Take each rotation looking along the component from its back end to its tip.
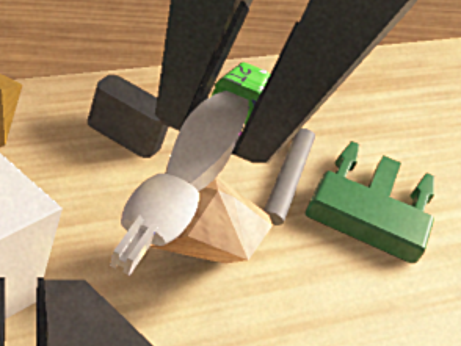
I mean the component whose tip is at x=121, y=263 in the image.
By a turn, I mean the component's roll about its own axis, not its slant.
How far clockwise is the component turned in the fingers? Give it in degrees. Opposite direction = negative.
0
